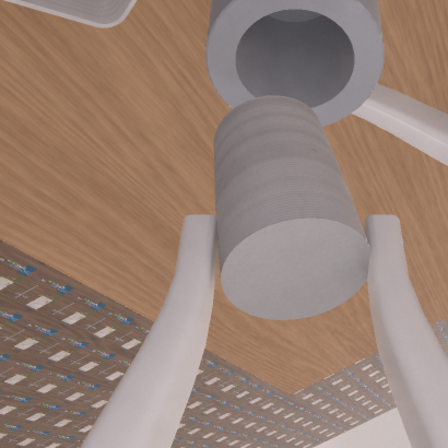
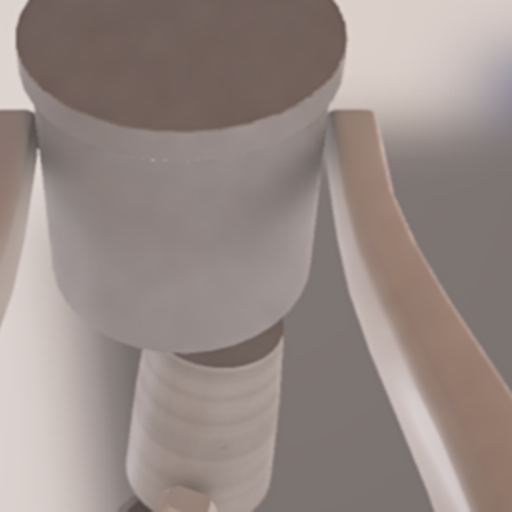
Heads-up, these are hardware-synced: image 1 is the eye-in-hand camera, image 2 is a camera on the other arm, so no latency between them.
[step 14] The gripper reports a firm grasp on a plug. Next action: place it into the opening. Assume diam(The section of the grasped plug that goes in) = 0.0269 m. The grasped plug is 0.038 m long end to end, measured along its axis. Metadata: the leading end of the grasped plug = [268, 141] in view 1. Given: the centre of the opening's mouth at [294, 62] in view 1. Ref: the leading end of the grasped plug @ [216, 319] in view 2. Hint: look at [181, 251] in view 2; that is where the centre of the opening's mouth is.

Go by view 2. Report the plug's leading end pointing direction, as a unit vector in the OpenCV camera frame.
[0.07, -0.84, -0.54]
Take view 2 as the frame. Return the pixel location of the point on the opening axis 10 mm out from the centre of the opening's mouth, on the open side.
[181, 292]
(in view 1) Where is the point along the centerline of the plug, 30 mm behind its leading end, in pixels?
[290, 239]
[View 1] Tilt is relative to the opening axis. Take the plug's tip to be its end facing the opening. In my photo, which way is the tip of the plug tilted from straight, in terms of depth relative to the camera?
Away from the camera
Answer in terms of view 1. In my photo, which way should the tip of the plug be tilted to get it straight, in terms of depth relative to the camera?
Toward the camera
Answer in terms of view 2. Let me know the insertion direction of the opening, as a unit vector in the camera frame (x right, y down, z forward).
[0.00, -0.76, -0.66]
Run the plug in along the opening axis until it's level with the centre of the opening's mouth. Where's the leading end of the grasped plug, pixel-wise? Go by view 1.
[270, 79]
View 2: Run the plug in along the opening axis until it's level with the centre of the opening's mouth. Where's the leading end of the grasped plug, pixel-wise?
[219, 233]
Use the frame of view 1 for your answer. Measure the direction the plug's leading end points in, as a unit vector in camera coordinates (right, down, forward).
[-0.16, -0.74, 0.65]
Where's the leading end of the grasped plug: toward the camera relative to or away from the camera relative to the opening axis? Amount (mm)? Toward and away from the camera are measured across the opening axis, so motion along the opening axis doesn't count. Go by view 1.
Away, 4.9 mm
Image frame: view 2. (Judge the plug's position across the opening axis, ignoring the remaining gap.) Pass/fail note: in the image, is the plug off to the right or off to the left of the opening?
Off to the right
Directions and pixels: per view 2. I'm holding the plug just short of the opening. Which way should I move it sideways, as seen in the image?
Left.
